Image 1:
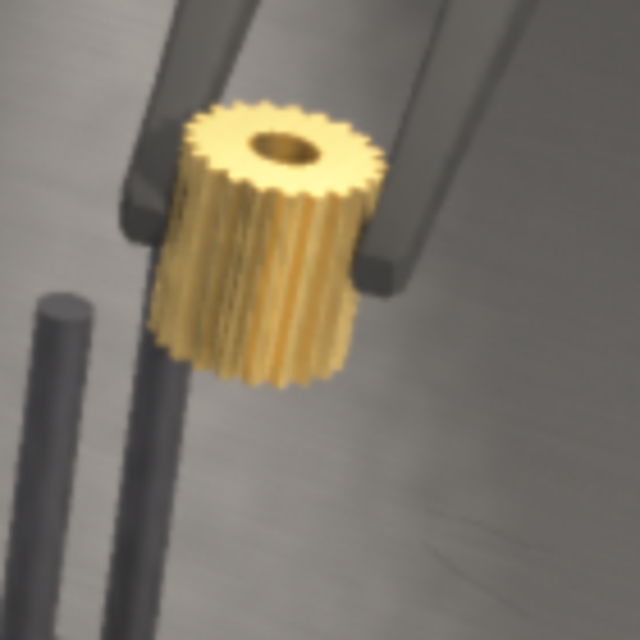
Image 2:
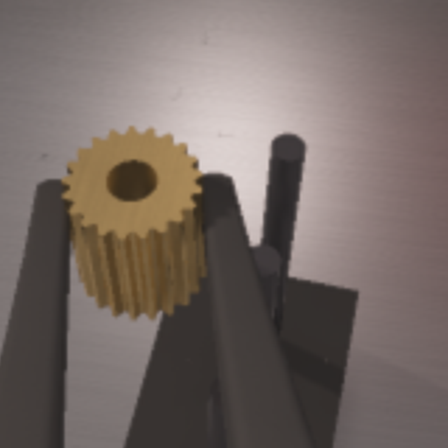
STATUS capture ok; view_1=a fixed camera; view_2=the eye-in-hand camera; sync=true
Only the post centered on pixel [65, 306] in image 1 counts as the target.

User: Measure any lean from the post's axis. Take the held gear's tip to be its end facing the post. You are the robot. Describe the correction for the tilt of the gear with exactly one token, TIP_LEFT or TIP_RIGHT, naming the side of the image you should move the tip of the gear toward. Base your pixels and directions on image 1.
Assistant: TIP_RIGHT
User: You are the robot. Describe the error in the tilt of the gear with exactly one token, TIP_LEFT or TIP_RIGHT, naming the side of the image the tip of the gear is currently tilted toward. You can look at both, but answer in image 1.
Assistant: TIP_LEFT
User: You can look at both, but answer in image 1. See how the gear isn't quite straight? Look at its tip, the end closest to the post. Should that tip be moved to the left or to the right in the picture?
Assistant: Right
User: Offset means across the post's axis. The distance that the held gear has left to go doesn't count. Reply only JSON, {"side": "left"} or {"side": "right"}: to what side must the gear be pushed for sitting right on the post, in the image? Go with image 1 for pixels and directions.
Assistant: {"side": "left"}
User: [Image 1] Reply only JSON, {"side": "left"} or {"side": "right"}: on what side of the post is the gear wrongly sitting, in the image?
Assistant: {"side": "right"}
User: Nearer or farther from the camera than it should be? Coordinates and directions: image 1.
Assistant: nearer
